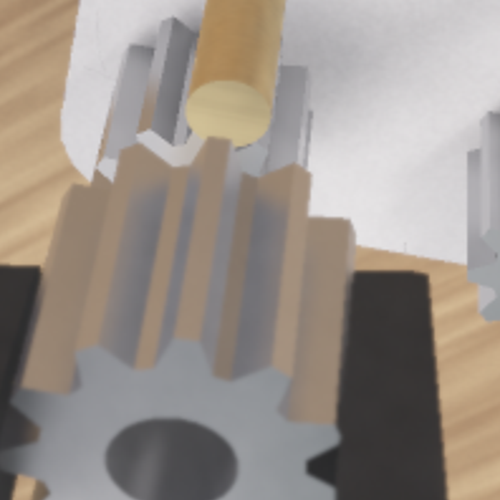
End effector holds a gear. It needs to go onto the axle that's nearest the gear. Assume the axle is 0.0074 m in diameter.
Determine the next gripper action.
It's lined up and straight, so push it straight on.
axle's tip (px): (228, 114)
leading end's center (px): (205, 256)
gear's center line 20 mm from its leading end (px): (173, 451)
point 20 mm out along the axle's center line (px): (202, 275)
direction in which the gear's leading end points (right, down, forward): [0.02, -0.54, 0.84]
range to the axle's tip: 17.6 cm
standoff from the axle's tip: 18.3 mm
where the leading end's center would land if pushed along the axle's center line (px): (228, 110)
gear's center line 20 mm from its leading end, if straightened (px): (174, 452)
